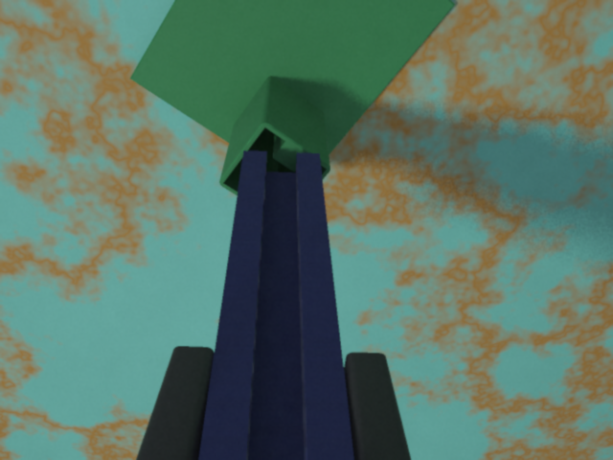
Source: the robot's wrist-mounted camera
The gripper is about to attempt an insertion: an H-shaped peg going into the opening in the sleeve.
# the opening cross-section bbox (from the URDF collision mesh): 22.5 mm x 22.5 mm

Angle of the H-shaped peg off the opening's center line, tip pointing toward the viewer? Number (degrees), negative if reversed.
1
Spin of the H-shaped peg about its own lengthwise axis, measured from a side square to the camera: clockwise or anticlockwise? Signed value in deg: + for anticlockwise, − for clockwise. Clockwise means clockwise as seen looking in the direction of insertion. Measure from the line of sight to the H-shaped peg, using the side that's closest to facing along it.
-1
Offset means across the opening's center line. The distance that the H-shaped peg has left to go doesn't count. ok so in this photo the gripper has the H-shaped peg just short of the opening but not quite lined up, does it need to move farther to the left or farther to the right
farther to the left
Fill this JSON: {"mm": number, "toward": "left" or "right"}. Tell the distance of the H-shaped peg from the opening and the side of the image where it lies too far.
{"mm": 2, "toward": "right"}
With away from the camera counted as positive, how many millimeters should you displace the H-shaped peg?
-1 mm
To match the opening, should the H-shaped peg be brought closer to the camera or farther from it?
Closer
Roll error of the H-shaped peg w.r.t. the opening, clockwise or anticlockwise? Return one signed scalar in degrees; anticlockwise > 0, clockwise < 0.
34
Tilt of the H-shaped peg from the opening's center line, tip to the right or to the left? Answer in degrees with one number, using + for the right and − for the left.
-1
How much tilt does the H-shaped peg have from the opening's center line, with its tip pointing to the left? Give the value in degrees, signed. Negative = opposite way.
1
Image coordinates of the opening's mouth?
(274, 176)
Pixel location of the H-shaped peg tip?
(280, 183)
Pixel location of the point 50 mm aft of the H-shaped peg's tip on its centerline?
(278, 294)
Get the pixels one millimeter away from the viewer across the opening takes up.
3.0
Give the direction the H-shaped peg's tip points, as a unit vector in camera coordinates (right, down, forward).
[-0.02, -0.56, 0.82]
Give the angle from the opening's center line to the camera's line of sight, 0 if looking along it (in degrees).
27 degrees
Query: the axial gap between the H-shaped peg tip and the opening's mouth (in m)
0.003 m
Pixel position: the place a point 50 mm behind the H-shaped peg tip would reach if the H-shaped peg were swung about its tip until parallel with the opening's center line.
(275, 289)
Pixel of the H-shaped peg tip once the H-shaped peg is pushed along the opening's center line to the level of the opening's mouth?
(280, 179)
